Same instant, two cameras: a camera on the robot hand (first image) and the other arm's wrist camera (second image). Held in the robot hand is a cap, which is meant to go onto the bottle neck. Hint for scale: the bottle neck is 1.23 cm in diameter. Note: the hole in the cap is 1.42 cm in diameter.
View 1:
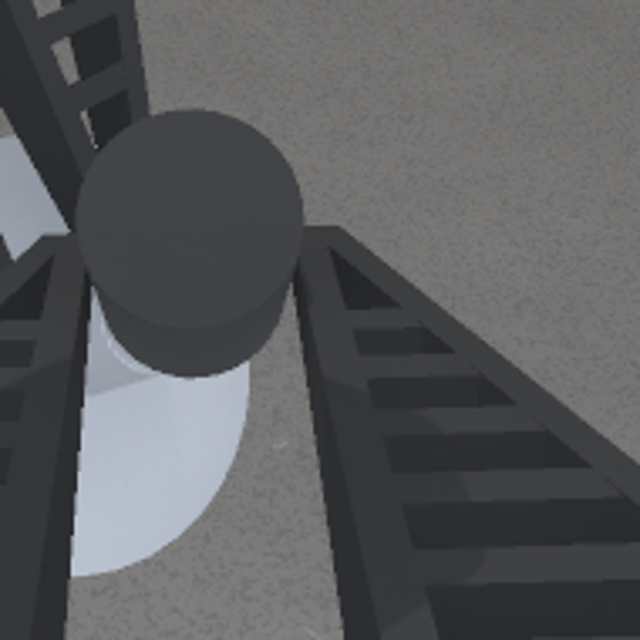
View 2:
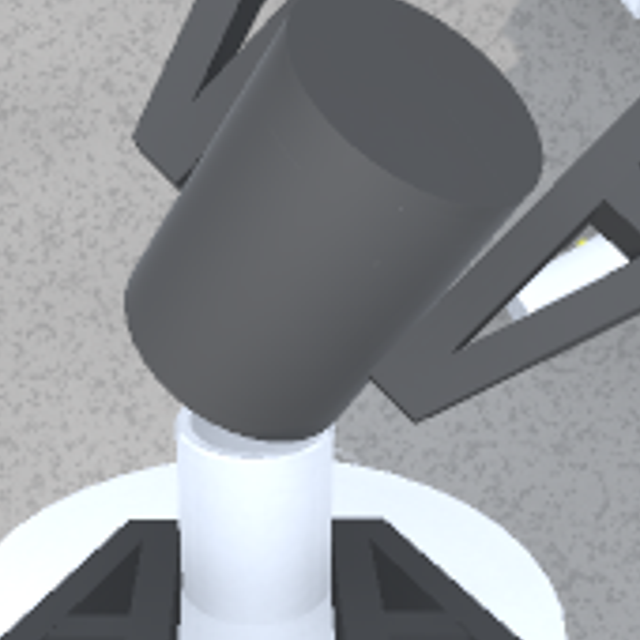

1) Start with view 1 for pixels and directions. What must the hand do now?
Swing the cap's back end 12 degrees down in the image and 31 degrees away from the camera, pivoting on its leading end. Move the cap 1.4 mm down in the image and 0.9 mm toward the camera. Then guide it straight on.
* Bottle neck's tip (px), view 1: [151, 316]
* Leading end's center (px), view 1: [192, 285]
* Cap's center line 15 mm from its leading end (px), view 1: [190, 247]
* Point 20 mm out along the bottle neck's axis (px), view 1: [266, 273]
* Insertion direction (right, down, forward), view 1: [-0.53, 0.24, 0.81]
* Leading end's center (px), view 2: [238, 341]
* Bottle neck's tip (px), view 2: [254, 419]
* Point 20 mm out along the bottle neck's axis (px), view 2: [252, 168]
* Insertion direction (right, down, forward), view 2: [0.02, 0.83, 0.55]
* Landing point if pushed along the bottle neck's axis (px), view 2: [239, 427]
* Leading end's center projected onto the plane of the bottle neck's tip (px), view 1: [153, 300]
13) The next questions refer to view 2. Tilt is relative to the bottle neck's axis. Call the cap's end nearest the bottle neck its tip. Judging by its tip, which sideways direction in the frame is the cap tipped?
Left
